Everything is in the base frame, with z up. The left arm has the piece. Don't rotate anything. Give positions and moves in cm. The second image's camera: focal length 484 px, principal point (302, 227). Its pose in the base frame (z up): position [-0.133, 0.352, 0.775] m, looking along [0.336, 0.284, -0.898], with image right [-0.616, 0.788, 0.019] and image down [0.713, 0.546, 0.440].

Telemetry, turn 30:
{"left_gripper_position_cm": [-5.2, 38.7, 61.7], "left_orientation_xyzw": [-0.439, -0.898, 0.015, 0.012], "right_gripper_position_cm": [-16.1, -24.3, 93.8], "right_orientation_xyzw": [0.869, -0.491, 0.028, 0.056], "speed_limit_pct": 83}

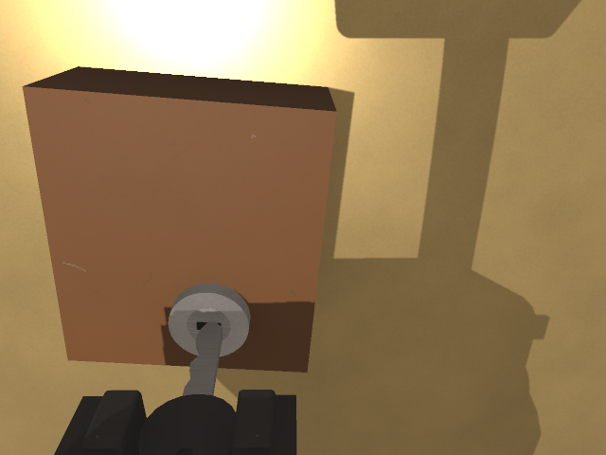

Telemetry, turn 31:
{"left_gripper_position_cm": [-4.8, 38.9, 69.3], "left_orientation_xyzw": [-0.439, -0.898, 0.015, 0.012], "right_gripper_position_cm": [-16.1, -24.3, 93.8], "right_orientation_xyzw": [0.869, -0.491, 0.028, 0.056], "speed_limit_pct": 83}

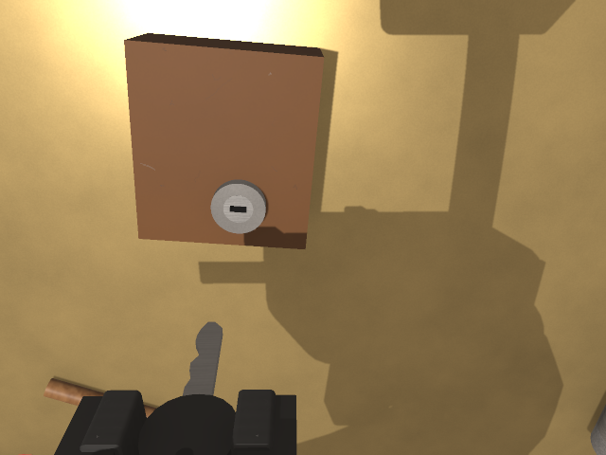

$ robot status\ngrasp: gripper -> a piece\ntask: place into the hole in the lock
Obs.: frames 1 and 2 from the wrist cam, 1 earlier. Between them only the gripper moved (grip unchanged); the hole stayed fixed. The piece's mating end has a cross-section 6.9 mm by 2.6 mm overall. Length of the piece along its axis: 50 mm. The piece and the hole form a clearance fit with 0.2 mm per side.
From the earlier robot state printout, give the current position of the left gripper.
[-4.8, 38.9, 69.3]
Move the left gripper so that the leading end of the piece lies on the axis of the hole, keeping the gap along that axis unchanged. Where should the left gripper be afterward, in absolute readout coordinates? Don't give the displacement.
[-5.1, 38.7, 69.3]
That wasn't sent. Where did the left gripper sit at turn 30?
[-5.2, 38.7, 61.7]
